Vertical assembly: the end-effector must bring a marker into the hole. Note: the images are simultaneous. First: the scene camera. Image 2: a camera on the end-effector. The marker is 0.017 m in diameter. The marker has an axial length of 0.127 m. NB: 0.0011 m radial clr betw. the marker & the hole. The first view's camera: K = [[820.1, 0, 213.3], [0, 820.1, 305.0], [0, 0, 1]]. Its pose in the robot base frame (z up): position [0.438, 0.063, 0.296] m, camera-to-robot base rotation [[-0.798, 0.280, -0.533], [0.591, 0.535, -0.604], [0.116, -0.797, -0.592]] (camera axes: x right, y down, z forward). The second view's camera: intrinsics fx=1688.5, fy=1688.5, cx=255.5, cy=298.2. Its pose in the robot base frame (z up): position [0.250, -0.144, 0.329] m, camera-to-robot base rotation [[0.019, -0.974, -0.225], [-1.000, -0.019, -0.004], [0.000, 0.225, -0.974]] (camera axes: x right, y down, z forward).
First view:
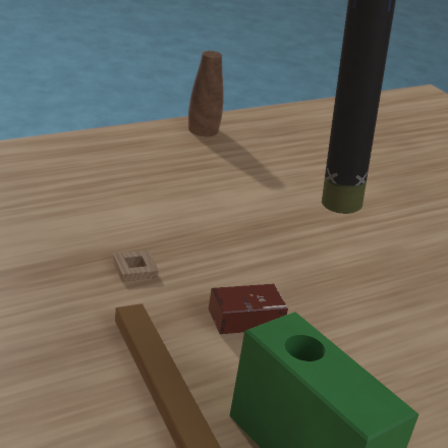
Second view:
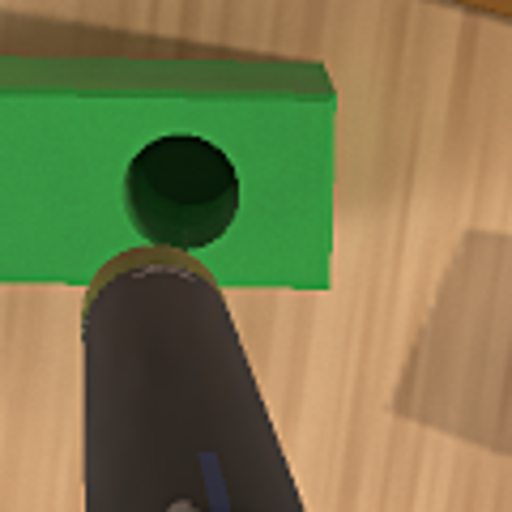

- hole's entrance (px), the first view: [305, 347]
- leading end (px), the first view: [341, 205]
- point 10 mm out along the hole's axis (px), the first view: [309, 331]
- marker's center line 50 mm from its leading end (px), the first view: [359, 86]
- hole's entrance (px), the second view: [180, 193]
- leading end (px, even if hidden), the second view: [153, 312]
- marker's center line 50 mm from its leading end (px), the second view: [178, 440]
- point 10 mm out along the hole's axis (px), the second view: [178, 203]
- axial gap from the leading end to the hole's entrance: 76 mm
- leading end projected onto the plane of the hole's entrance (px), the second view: [181, 203]
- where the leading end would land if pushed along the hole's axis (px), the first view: [307, 346]
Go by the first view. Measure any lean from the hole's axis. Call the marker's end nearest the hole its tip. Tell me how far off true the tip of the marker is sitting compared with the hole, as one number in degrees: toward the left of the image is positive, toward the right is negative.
-4.7°
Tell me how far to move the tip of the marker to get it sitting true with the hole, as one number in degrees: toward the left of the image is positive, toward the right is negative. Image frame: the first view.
4.7°
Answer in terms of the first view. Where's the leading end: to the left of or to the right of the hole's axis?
right
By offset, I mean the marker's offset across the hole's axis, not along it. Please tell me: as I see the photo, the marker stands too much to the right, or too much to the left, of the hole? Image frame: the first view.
Too much to the right
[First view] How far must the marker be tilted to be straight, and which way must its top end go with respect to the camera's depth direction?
3.7 degrees, top end toward the camera
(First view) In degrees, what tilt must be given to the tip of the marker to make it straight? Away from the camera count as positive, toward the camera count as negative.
+3.7°
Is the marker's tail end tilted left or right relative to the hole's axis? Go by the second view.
right
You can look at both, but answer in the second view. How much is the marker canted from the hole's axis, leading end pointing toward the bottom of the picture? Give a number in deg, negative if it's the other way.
+0.1
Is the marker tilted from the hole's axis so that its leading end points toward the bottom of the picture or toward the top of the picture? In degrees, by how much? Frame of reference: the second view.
down, 0.1°
